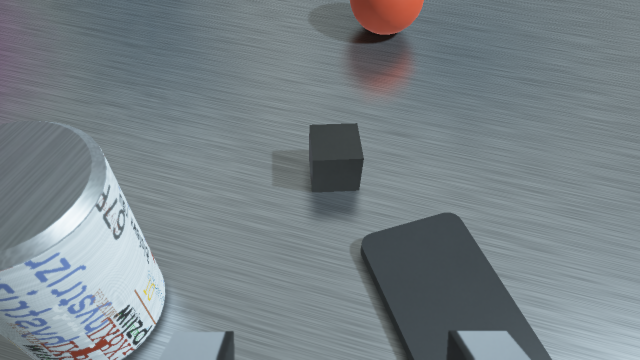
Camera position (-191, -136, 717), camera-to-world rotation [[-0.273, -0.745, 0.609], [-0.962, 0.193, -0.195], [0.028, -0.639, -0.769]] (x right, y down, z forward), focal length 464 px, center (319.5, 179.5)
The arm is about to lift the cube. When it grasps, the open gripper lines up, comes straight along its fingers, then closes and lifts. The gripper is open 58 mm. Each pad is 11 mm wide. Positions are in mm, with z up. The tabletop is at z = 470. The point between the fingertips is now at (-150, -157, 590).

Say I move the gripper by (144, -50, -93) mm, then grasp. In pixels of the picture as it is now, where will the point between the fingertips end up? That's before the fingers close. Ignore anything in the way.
(339, 161)

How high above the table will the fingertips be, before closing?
27 mm

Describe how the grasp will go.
It's held firmly, and lifts cleanly.
